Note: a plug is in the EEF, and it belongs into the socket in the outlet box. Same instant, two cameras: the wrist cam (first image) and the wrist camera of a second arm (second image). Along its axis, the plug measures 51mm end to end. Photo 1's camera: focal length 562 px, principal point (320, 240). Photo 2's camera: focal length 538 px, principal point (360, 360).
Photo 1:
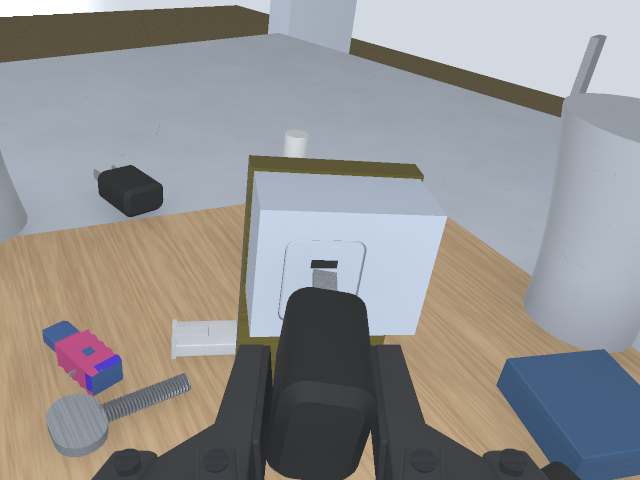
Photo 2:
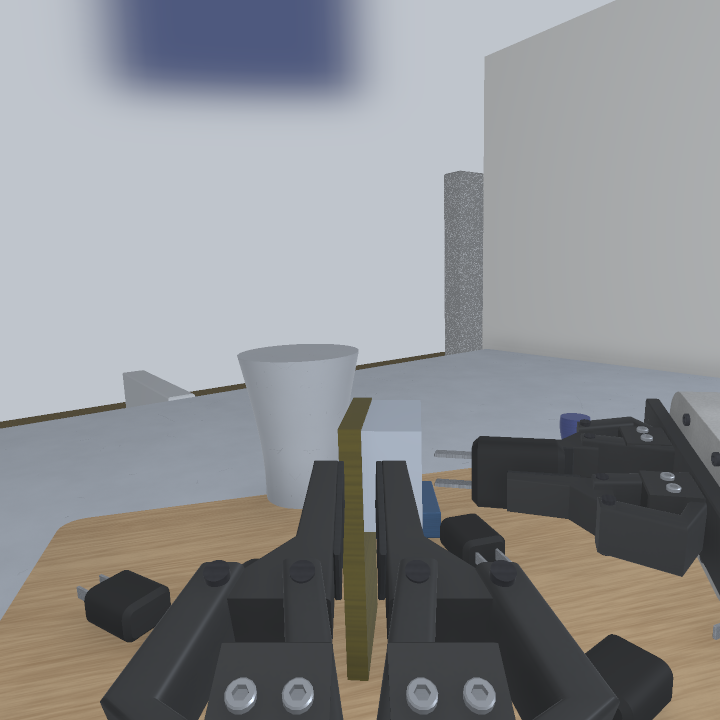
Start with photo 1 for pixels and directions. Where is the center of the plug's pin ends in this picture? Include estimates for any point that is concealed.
(320, 291)
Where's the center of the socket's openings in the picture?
(321, 282)
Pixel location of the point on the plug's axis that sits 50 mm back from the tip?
(320, 439)
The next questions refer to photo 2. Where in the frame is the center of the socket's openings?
(421, 469)
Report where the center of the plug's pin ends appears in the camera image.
(435, 467)
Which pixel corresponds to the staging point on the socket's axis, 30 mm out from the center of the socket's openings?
(492, 470)
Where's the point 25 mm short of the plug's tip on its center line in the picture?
(495, 471)
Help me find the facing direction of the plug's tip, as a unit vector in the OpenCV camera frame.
[-0.96, -0.01, 0.27]
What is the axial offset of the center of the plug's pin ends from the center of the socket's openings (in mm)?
6 mm
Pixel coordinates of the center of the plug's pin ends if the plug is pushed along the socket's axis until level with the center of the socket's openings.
(421, 467)
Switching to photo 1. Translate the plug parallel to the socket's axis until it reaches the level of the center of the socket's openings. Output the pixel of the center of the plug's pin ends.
(316, 279)
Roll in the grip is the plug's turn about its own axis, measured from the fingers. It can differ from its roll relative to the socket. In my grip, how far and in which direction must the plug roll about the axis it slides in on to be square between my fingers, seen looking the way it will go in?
11° counterclockwise
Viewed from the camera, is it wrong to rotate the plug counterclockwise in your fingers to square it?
No
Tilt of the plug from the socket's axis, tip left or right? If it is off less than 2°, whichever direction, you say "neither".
right
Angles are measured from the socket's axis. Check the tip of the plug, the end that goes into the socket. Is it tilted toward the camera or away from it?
Away from it
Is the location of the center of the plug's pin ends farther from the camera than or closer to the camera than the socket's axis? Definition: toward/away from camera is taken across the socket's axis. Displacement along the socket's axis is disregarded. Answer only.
closer
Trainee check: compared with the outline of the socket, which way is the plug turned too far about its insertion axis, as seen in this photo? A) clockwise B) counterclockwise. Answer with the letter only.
A
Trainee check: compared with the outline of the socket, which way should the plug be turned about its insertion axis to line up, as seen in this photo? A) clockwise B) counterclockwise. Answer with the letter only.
B
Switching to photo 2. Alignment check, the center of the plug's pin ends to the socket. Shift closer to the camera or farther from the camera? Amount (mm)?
farther, 2 mm
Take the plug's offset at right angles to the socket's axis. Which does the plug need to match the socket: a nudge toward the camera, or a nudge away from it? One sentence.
It needs a nudge away from the camera.
